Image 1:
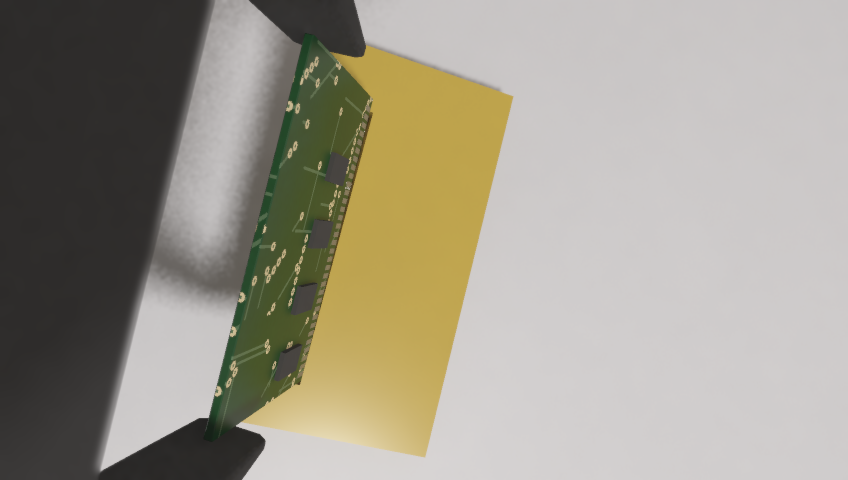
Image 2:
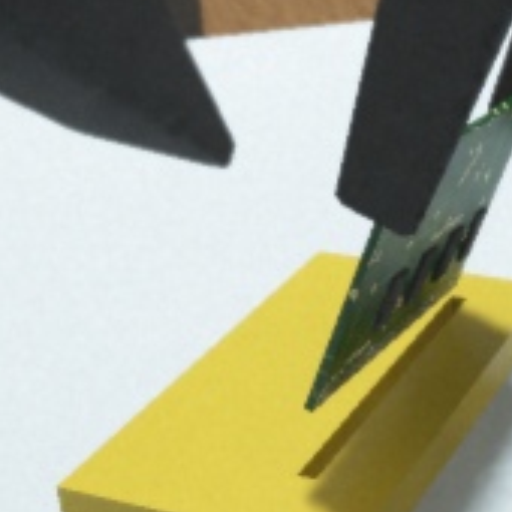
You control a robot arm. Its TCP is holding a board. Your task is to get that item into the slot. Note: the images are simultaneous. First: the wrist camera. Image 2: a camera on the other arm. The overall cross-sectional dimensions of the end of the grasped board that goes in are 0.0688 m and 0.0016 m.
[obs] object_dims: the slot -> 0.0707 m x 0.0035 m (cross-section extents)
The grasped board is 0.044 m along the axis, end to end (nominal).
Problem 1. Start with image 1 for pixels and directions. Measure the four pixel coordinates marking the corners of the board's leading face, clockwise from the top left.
(365, 103), (371, 104), (302, 374), (296, 373)
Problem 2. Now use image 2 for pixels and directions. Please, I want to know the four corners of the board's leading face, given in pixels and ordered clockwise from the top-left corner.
(306, 406), (446, 285), (453, 288), (315, 410)
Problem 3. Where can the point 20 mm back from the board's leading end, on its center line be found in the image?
(427, 245)
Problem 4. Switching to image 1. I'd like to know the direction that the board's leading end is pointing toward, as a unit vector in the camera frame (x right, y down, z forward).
[0.13, 0.00, 0.99]
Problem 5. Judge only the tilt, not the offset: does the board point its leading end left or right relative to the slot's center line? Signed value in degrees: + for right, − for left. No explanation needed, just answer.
21
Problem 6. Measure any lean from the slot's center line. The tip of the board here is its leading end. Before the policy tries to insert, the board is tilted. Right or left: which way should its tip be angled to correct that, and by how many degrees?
Left, 21 degrees
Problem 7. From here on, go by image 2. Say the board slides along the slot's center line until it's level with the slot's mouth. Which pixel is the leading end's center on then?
(390, 378)
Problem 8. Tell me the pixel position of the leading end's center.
(388, 340)
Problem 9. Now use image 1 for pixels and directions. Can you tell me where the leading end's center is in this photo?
(333, 240)
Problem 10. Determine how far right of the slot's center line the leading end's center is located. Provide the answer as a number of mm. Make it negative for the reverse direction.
0
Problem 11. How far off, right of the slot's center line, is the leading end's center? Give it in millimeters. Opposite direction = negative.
0
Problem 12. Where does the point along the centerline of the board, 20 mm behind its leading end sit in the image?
(305, 240)
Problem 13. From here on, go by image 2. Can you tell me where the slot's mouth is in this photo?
(391, 377)
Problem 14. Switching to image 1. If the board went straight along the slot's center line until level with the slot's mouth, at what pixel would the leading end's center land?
(331, 241)
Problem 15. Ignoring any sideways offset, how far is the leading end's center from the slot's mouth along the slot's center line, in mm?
8 mm
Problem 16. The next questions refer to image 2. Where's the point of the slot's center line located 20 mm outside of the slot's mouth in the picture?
(387, 278)
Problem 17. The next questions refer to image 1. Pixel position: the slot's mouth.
(330, 243)
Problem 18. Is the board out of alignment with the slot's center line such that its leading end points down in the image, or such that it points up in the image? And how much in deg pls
Up, 2 degrees
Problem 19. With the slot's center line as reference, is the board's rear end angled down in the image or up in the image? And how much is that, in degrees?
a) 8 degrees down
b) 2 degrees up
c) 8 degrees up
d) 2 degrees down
d
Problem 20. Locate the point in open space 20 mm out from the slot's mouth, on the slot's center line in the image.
(338, 240)
